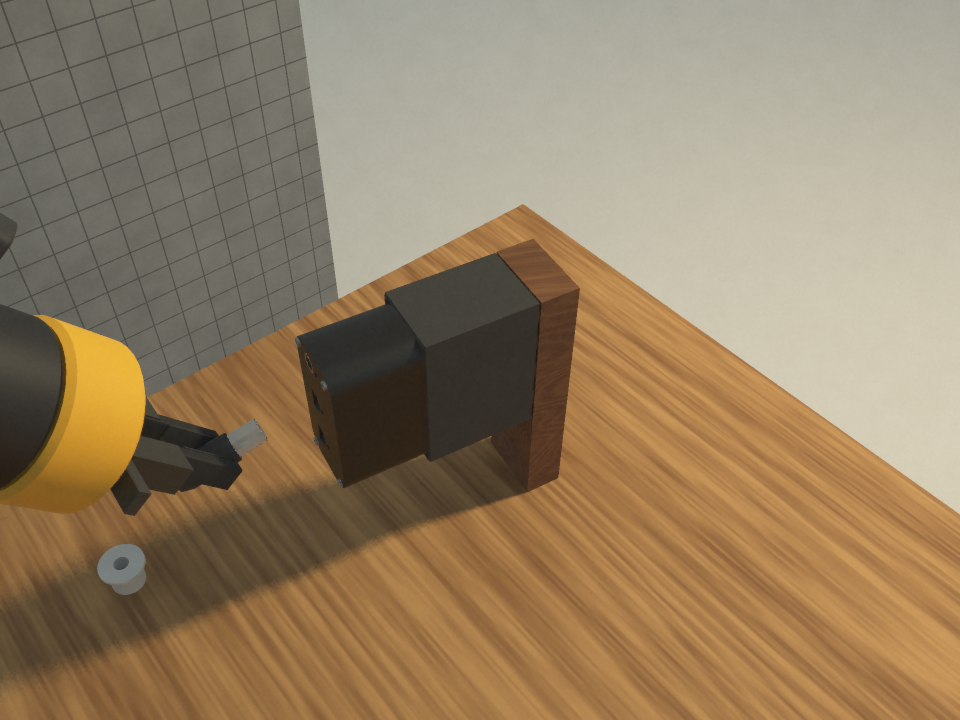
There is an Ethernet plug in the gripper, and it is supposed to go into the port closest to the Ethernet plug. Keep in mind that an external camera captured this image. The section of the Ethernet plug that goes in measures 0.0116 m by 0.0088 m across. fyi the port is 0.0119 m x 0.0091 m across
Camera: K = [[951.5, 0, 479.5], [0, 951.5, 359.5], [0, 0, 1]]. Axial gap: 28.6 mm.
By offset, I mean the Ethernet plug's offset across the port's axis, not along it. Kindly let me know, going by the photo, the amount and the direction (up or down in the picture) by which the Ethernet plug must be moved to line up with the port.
Up, 3 mm
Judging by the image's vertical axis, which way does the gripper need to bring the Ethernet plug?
Up
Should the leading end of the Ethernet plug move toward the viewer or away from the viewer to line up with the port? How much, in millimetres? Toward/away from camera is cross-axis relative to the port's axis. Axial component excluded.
Hard to tell from this view: somewhere between 13 mm toward and 1 mm toward. A closer look or another angle would help.
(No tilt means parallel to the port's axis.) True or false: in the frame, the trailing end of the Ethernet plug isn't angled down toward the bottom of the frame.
False
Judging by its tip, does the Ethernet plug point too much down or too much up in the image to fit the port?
up
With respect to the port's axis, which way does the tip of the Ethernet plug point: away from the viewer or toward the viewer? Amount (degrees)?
12° toward
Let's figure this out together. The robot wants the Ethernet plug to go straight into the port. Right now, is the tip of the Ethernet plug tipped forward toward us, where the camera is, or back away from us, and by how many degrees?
Forward toward us, 12 degrees.
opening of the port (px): [315, 400]
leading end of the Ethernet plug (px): [261, 429]
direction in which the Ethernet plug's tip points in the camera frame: [0.84, -0.52, 0.13]
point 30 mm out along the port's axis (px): [256, 423]
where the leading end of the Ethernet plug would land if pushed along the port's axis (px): [316, 407]
